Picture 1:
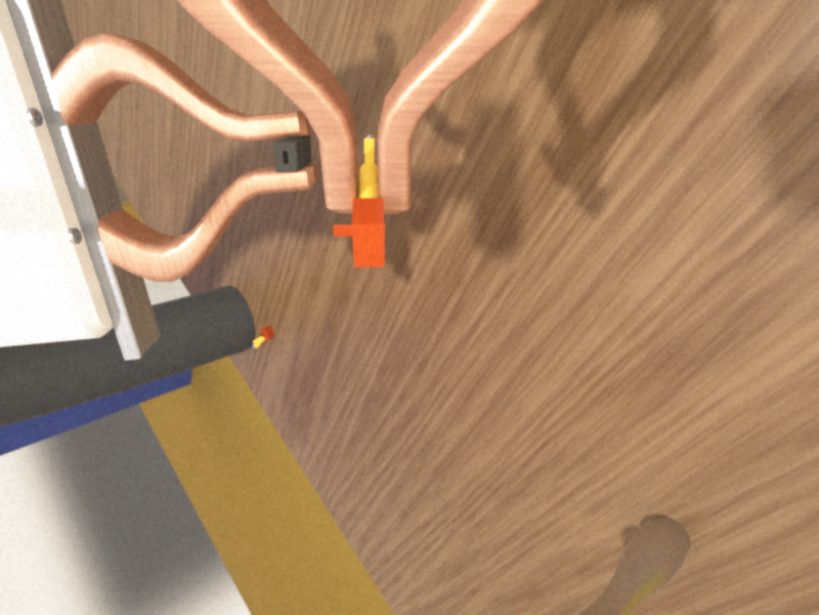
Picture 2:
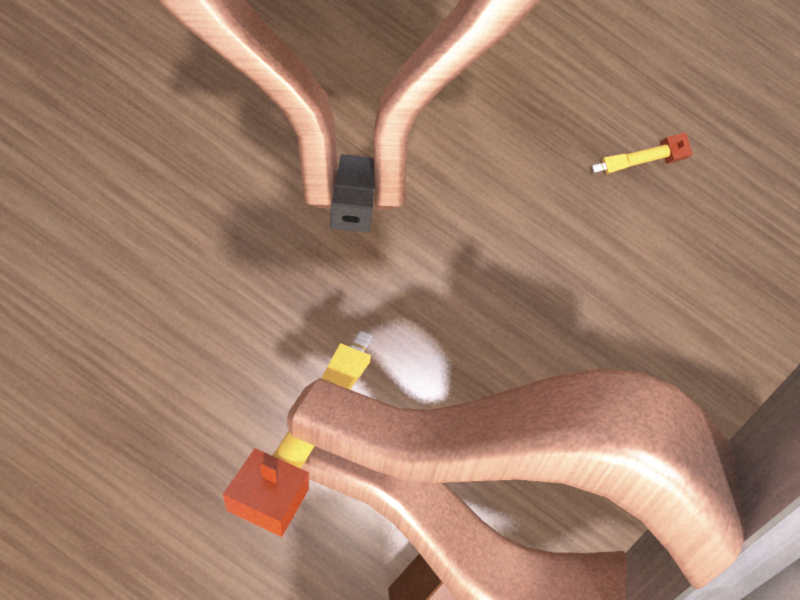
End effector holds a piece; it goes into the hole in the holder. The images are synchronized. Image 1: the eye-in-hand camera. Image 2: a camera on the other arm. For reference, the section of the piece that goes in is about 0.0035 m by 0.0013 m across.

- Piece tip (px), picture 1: [369, 140]
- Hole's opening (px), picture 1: [285, 157]
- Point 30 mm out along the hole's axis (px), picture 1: [257, 173]
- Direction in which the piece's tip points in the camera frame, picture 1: [-0.05, -0.69, 0.72]
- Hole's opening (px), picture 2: [350, 219]
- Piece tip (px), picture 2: [366, 334]
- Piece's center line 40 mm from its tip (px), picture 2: [271, 485]
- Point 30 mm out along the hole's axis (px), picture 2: [337, 316]
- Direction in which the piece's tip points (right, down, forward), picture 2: [0.37, -0.62, 0.69]
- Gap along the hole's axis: 8.8 mm
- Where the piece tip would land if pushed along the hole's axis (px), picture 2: [368, 309]
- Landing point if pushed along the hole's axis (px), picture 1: [372, 137]
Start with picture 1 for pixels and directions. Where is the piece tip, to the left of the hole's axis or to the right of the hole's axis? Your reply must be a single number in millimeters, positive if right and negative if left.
24.8
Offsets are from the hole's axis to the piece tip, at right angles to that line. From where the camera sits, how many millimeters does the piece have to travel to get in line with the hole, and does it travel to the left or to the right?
24.8 mm, to the left
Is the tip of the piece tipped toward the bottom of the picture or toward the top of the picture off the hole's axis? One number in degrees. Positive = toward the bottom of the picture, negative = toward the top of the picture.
-21
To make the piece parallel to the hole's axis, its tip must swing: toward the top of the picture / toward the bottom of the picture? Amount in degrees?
Down, 21°
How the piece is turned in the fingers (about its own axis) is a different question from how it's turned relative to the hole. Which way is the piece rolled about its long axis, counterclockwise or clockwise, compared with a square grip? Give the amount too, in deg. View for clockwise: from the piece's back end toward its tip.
Clockwise, 1°
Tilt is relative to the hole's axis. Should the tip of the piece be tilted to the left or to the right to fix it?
The tip should be tilted to the right.
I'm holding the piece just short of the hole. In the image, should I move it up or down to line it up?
down
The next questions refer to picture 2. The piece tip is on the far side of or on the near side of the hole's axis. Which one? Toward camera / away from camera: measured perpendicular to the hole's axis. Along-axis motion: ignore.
Far side
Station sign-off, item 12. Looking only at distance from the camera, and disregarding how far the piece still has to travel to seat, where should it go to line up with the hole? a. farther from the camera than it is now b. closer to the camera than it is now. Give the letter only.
b
